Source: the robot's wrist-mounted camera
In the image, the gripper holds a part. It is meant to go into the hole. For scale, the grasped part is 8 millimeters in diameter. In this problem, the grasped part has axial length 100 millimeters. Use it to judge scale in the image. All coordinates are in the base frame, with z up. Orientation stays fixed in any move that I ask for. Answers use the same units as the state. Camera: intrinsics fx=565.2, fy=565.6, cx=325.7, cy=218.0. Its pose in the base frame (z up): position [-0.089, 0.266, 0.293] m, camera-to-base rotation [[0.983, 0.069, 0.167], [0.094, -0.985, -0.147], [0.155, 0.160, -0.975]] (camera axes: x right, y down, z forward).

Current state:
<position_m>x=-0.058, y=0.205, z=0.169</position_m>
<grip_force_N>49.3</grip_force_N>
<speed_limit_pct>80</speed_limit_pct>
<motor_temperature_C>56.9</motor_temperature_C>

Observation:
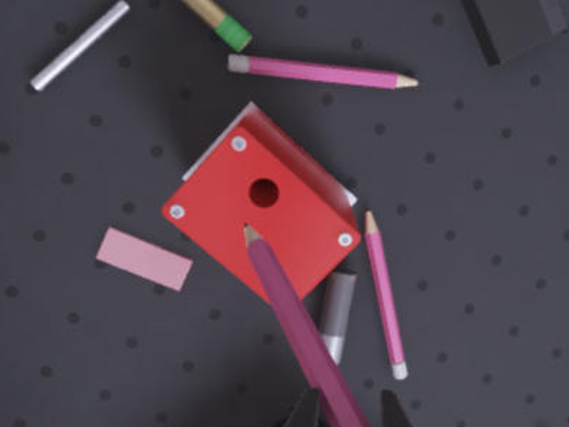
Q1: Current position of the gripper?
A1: x=-0.058, y=0.205, z=0.169
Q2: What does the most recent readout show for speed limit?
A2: 80%
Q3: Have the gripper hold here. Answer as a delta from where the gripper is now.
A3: x=0.000, y=0.000, z=0.000
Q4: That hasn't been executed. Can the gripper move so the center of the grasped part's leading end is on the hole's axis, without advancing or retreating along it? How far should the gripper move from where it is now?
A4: x=0.004, y=0.002, z=0.001
